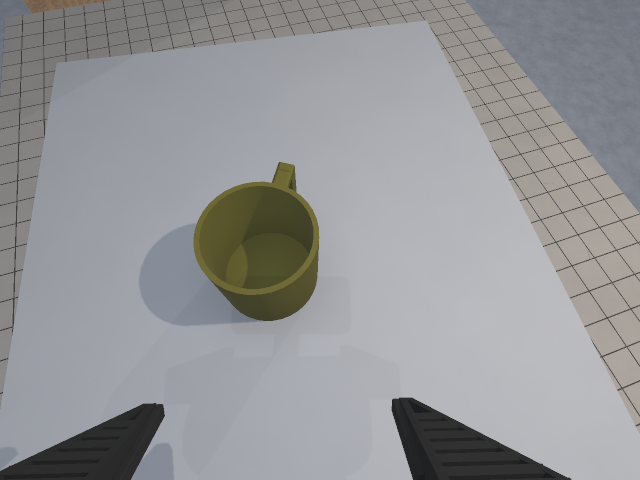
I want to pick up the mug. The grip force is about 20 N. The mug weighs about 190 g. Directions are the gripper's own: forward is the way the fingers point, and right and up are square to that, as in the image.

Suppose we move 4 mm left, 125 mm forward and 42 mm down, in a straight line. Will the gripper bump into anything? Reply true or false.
false
